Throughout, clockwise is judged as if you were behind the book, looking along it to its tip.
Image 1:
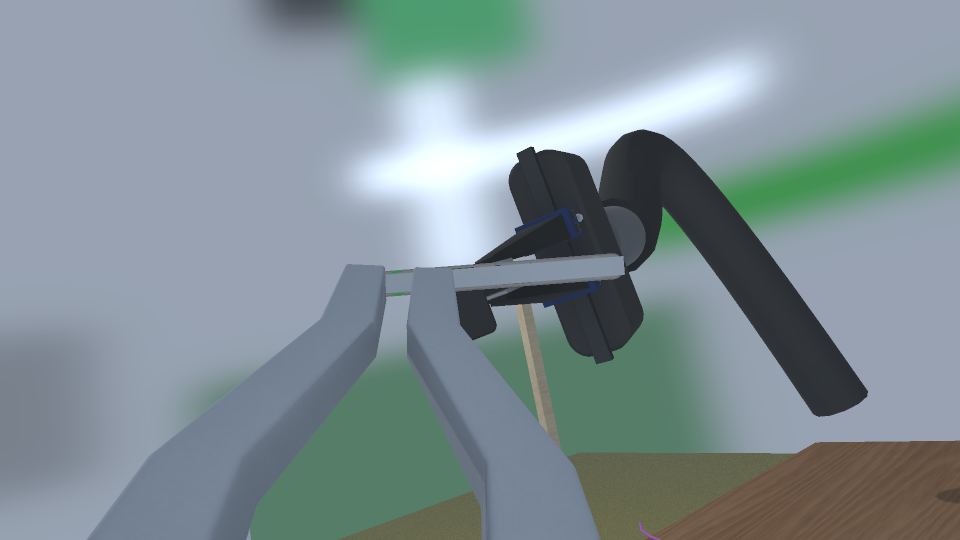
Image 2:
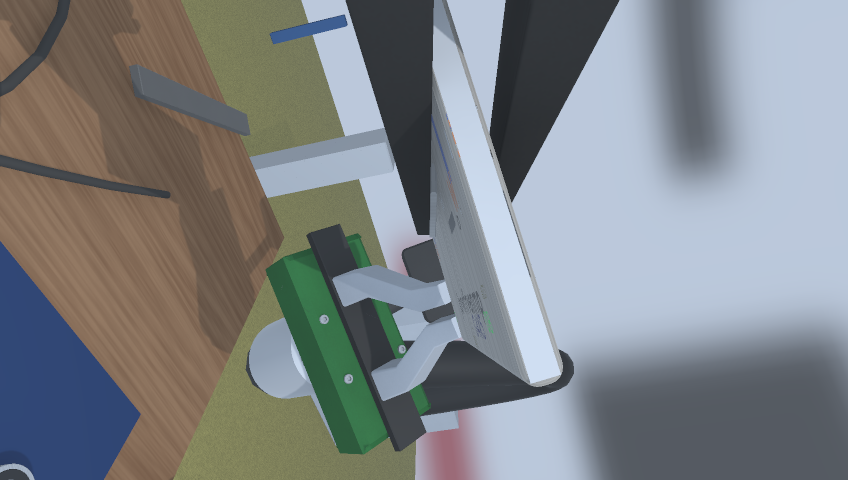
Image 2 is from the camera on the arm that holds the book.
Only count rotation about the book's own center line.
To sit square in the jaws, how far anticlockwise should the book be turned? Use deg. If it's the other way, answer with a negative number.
-16
